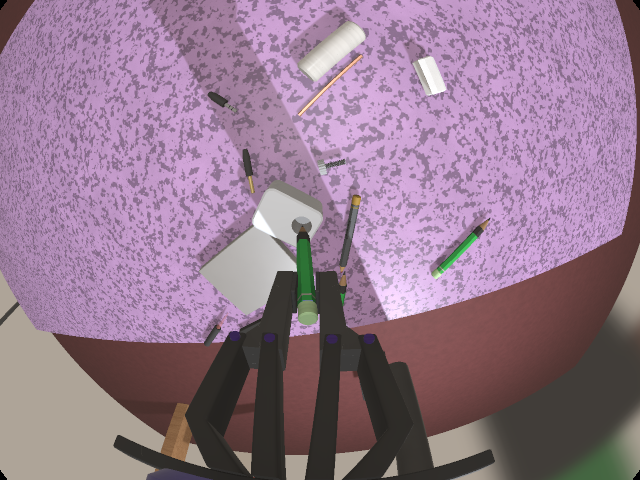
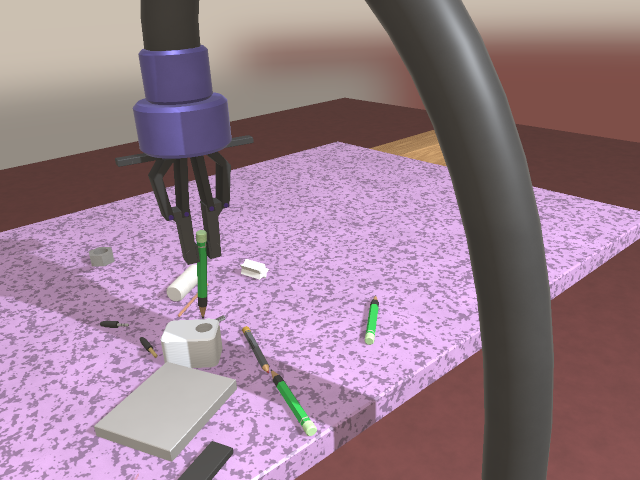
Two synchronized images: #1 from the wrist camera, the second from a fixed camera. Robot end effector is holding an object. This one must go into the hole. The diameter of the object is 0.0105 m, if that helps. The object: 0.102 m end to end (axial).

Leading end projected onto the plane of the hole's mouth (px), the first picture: (302, 222)
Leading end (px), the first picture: (302, 225)
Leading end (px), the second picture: (203, 319)

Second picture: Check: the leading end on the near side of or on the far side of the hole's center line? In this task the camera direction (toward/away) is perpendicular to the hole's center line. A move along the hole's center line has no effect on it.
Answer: Far side

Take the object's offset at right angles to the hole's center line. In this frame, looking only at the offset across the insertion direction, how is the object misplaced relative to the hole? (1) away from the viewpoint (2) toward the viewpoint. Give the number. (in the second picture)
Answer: 1
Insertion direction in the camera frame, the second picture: [0.04, 0.91, 0.40]
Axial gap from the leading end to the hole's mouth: 8.3 mm
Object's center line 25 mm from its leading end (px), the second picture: (202, 298)
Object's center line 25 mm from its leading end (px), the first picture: (303, 241)
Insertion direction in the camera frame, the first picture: [-0.01, -0.45, 0.89]
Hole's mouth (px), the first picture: (301, 225)

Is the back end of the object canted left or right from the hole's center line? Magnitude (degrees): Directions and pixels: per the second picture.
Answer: 6° right

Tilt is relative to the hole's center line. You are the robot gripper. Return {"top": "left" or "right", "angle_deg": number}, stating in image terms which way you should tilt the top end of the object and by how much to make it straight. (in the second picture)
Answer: {"top": "left", "angle_deg": 6}
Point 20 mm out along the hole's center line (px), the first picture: (300, 235)
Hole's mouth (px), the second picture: (203, 327)
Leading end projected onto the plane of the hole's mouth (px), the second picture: (203, 325)

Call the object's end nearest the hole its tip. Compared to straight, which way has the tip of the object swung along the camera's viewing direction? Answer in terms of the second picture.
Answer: Away from the camera

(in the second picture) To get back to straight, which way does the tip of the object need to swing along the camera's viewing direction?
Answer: Toward the camera
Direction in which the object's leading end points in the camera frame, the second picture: [-0.07, 0.90, 0.43]

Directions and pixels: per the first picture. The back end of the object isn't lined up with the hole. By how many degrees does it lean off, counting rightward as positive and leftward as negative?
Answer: +5°

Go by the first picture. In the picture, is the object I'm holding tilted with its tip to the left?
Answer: Yes
